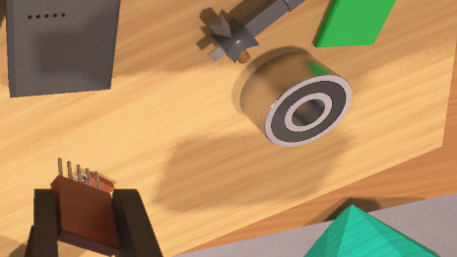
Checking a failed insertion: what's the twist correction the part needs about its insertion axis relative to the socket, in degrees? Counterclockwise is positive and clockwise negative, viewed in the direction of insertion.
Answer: 28°
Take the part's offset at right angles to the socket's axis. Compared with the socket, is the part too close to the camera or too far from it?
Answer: Too far
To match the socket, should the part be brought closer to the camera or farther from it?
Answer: Closer
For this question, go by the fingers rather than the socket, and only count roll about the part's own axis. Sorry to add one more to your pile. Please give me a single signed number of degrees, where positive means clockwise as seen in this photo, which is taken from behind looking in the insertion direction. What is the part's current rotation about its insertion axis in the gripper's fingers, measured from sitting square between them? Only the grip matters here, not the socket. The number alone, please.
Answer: 28
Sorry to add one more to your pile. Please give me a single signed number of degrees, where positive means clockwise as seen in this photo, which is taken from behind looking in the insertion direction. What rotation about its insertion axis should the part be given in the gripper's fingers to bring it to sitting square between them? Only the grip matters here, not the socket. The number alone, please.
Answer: -28
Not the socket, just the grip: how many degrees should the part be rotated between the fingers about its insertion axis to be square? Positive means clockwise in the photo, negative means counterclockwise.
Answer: -28°
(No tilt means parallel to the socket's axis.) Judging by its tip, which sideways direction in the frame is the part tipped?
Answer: Right
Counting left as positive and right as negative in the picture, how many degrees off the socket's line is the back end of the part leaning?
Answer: 9°
